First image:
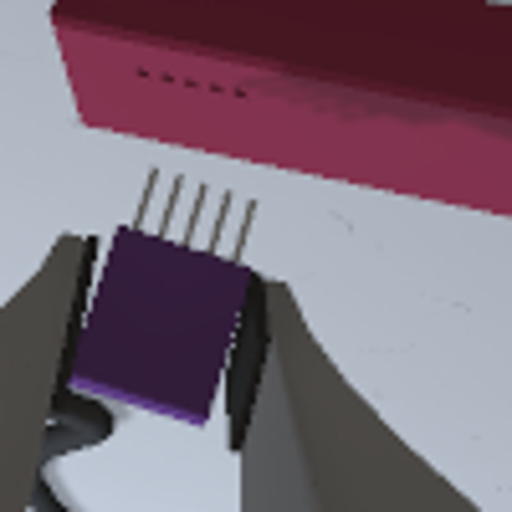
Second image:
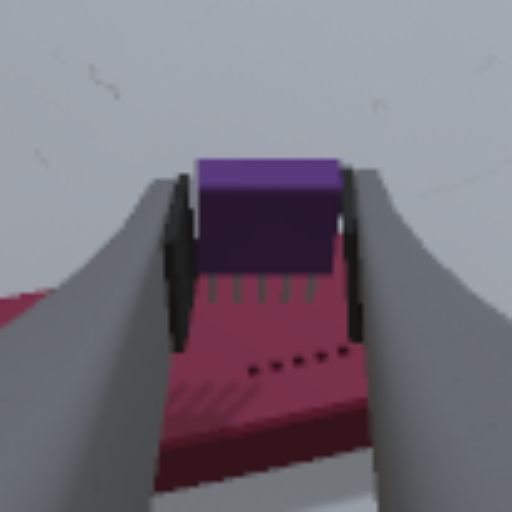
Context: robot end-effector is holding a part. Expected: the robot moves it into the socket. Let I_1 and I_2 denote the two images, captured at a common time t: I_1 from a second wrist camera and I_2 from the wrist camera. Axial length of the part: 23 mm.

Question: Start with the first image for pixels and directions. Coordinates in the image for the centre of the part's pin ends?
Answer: (204, 184)

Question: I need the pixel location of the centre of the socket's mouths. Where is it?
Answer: (191, 83)

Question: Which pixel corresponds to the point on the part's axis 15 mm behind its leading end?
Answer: (161, 321)

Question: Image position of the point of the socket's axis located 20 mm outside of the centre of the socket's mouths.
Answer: (133, 262)

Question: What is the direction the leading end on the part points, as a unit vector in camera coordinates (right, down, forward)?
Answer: [0.25, -0.84, 0.49]

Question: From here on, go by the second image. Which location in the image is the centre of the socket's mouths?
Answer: (299, 361)

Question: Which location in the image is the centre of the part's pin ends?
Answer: (261, 299)

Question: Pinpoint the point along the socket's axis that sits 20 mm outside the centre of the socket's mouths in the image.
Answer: (308, 265)

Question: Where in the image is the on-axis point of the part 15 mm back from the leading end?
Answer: (266, 221)

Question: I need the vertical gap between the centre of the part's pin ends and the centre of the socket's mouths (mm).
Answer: 9

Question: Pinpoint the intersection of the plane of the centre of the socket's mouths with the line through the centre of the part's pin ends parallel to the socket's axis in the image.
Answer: (258, 339)

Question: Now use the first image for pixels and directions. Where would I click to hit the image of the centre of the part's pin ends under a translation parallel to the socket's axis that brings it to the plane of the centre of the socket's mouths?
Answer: (228, 108)

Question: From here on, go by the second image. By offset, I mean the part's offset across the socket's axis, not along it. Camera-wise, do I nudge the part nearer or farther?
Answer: nearer

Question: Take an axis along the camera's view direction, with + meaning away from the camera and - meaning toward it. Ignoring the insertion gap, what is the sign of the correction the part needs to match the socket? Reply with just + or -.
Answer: -

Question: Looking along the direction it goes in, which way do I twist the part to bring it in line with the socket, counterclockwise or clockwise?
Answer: Twist it 13° counterclockwise.

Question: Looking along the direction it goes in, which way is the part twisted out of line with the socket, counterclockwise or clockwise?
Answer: It's twisted 13° clockwise out of line.

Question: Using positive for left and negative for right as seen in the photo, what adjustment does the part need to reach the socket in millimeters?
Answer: -5 mm

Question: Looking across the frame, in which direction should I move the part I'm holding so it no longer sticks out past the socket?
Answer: To the right.

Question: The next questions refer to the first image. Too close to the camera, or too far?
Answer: Too far.

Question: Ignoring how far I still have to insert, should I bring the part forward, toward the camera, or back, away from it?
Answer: I should bring it forward.

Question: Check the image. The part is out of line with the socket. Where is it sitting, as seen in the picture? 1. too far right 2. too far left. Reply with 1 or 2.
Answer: 1

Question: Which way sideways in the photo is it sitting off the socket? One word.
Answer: right
